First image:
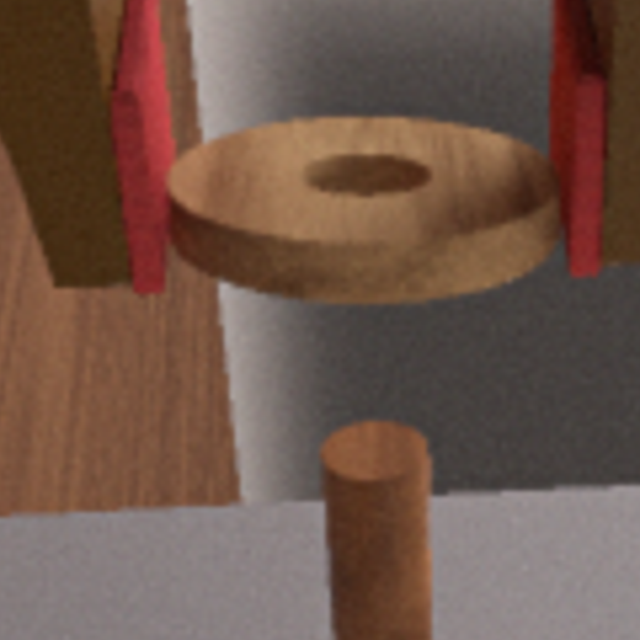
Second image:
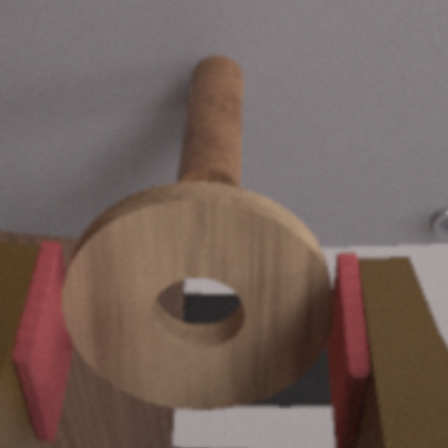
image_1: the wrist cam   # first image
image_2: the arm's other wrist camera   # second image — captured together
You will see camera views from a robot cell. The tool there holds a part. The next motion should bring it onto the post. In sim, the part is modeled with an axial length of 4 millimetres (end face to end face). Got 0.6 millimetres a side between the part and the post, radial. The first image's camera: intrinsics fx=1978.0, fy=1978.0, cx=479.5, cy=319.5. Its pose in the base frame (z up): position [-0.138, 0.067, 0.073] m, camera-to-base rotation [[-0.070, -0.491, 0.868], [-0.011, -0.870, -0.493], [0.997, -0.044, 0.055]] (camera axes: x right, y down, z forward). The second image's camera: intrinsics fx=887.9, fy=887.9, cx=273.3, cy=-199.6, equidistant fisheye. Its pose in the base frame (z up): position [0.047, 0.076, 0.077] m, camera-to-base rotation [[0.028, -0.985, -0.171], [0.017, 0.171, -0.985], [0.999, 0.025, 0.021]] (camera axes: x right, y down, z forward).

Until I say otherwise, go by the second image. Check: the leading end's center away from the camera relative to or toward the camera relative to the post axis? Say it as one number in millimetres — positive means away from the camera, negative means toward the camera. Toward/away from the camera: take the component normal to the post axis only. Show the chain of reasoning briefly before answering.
The second image: leading end at (199, 291), post at (207, 195)
The first image: leading end at (364, 231), post at (374, 450)
Let g be the gap along the axis, d the offset away from the second image's camera, and s the offset to the right in the second image
s ≈ 0.0 mm
In the second image it looks 10.2 mm out along the axis: 0.58 g + 0.81 d = 10.2
In the first image it looks 15.0 mm out along the axis: 0.84 g - 0.55 d - 0.04 s = 15.0
Solving: g = 17.8 mm, d = -0.1 mm
Answer: -0.1

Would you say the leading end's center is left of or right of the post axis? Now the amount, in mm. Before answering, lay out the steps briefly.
Leading end at (199, 291), post at (207, 195)
Gap along the axis ≈ 17.8 mm
Pushed straight on, it lands at (207, 194)
Its miss has a component of 0.0 px right
Scale that way ≈ 8.44 px/mm
Offset = 0.0 / 8.44 = 0.0 mm
Answer: 0.0 mm

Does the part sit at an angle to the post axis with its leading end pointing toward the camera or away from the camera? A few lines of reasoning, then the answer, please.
If it were straight, the part would be seen about 42° from end-on
It's seen about 35° from end-on
Its tail end leans 42 - 35 = 7° toward the camera, so its leading end points away from the camera
Answer: Away
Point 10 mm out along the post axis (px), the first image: (369, 331)
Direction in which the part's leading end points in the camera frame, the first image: [-0.02, 0.92, 0.39]
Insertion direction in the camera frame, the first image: [0.01, 0.87, 0.49]
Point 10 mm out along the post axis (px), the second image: (202, 246)
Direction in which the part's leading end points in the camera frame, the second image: [-0.06, -0.06, 1.00]
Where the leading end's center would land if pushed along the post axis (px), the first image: (374, 448)

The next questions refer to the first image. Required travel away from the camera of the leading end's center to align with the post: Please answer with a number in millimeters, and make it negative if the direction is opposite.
-0.2
